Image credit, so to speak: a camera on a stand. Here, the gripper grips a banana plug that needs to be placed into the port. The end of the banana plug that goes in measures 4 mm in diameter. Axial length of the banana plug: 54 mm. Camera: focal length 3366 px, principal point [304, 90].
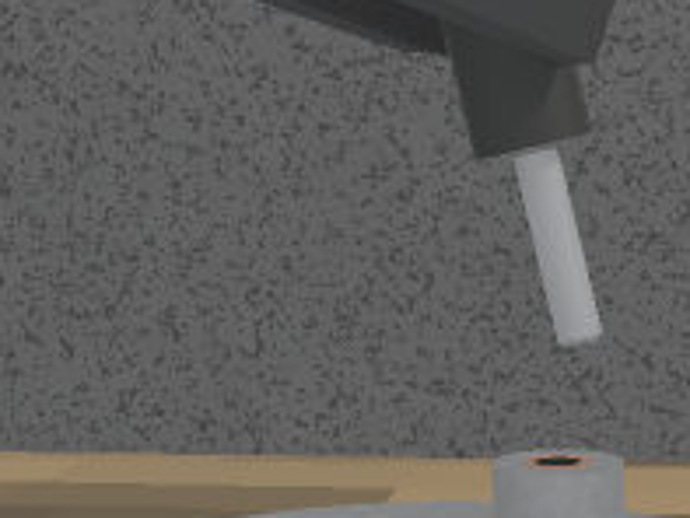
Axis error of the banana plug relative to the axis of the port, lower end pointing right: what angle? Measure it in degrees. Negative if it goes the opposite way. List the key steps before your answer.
Lower end at [581, 344]
20 mm back along its center line: [528, 124]
If it were straight, that would be at [576, 119]
The difference has a component of 48.8 px left
At about 11.35 px/mm, that's 48.8 / 11.35 = 4.3 mm
Its rear end leans asin(4.3 / 20) = 12° that way, so its lower end points right
Final answer: 12
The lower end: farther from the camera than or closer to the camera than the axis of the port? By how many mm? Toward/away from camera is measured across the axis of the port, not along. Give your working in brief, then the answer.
Lower end at [581, 344], port at [557, 462]
Gap along the axis ≈ 10.9 mm
Pushed straight in, it lands at [584, 465]
Its miss has a component of 3.8 px closer to the camera
Scale that way ≈ 2.24 px/mm
Offset = 3.8 / 2.24 = 1.7 mm
Final answer: Closer, 1.7 mm
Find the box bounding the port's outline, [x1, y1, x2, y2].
[533, 457, 581, 466]
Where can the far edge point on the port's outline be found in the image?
[557, 457]
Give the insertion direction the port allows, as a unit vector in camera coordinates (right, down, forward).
[0.03, 1.00, 0.09]
